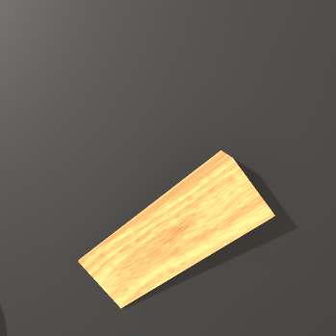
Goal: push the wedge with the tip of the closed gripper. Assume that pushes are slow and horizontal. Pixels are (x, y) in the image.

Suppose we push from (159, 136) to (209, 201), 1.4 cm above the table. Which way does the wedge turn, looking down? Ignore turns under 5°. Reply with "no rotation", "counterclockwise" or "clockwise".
clockwise
